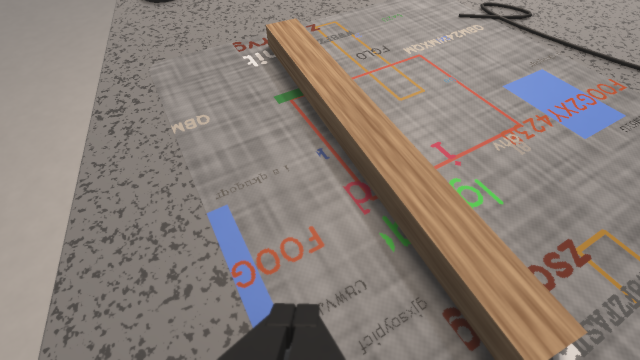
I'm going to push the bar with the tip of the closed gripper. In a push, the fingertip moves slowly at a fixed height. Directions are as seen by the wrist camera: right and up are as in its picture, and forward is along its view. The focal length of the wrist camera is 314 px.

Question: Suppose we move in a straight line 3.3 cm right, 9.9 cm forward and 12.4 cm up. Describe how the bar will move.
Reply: It slides, and turns clockwise by about 10° (seen from above).

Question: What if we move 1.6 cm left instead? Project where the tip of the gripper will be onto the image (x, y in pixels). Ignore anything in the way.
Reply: (254, 313)

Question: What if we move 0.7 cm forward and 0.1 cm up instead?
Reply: (297, 304)
